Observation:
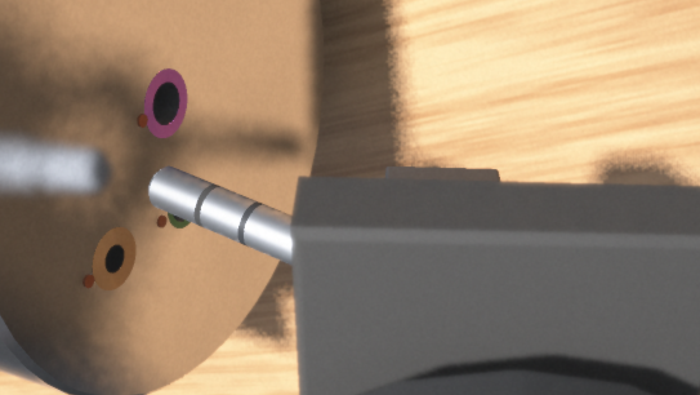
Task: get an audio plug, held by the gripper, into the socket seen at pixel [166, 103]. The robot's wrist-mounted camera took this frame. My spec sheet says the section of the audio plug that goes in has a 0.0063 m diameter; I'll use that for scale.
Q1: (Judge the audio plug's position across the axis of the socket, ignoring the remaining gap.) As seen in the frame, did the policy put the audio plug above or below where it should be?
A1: Below
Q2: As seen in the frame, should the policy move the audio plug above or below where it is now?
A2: Above
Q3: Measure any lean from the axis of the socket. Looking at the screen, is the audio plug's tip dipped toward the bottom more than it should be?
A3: No
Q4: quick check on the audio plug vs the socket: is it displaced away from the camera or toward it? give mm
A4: toward the camera, 5.1 mm
